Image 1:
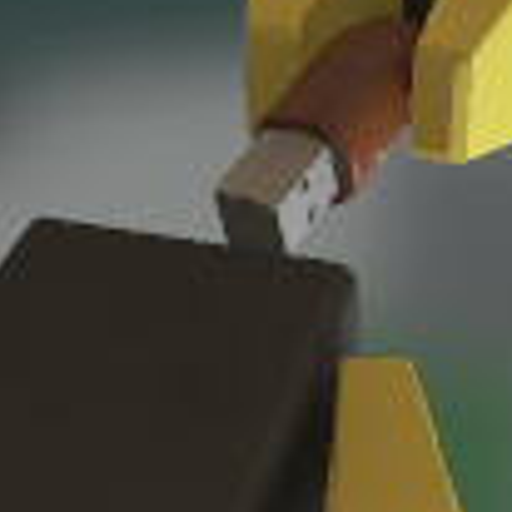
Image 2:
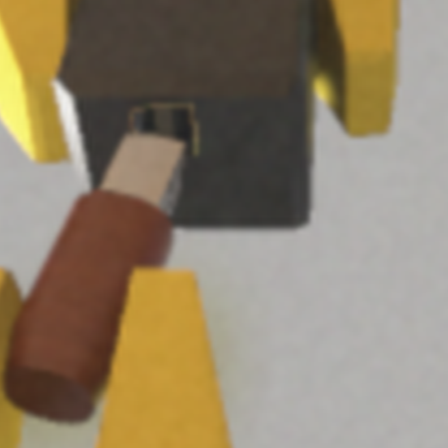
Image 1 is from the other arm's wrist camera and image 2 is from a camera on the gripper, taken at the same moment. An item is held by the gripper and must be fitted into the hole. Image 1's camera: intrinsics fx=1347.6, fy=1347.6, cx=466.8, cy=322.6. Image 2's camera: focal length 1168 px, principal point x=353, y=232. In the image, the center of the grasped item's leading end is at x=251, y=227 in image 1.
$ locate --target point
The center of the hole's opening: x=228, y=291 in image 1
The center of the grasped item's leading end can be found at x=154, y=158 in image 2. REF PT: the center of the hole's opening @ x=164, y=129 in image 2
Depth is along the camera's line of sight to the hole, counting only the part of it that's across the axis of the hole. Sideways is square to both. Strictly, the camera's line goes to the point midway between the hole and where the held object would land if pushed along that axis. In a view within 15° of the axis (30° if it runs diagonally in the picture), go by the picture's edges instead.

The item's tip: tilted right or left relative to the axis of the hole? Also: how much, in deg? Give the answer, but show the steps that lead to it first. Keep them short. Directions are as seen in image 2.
Tip at x=154, y=158
30 mm back along its center line: x=71, y=342
If it were straight, that would be at x=117, y=348
The difference has a component of 46.5 px left
At about 9.59 px/mm, that's 46.5 / 9.59 = 4.8 mm
Its rear end leans asin(4.8 / 30) = 9° that way, so its tip points right
Answer: 9° right
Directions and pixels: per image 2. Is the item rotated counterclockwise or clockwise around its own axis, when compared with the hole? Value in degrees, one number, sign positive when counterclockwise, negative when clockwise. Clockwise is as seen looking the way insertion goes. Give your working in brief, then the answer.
Across its tip, its midline runs from x=125, y=151 to x=182, y=165
Matched to the hole, that would run from x=125, y=155 to x=182, y=161
So it's rolled about 10° clockwise
Answer: -10
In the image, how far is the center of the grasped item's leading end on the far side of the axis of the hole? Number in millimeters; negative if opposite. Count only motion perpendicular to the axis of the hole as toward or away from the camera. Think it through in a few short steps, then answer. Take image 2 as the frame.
Image 2: tip at x=154, y=158, hole at x=164, y=129
Image 1: tip at x=251, y=227, hole at x=228, y=291
Let g be the gap along the axis, d the offset away from image 2's camera, and s the offset to the right in image 2
s ≈ -0.6 mm
In image 2 it looks 3.7 mm out along the axis: 0.67 g + 0.75 d = 3.7
In image 1 it looks 6.8 mm out along the axis: 0.7 g - 0.56 d - 0.44 s = 6.8
Solving: g = 7.7 mm, d = -2.0 mm
Answer: -2.0
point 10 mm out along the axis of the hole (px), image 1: x=259, y=230
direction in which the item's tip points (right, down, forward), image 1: [-0.34, 0.62, -0.70]
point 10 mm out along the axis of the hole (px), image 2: x=154, y=182
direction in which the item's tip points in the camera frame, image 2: [0.17, -0.70, 0.70]
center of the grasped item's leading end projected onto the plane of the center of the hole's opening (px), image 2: x=161, y=117
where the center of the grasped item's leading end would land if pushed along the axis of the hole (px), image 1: x=227, y=275
